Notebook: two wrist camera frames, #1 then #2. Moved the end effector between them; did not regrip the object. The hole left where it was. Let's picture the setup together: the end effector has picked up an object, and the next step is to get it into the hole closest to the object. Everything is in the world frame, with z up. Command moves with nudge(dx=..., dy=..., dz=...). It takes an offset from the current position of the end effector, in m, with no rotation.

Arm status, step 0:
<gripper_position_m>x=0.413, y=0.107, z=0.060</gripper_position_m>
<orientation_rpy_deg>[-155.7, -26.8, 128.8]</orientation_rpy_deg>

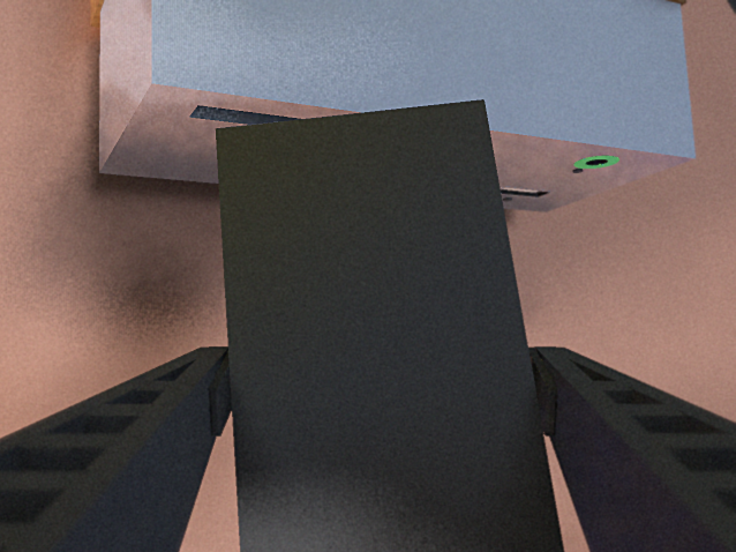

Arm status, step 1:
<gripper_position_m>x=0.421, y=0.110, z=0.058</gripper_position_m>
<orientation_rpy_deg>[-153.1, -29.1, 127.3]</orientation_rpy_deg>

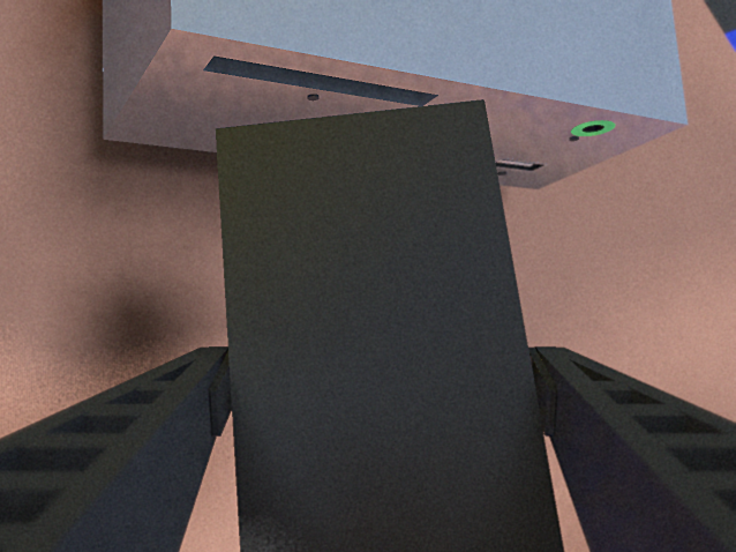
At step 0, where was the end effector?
x=0.413, y=0.107, z=0.060
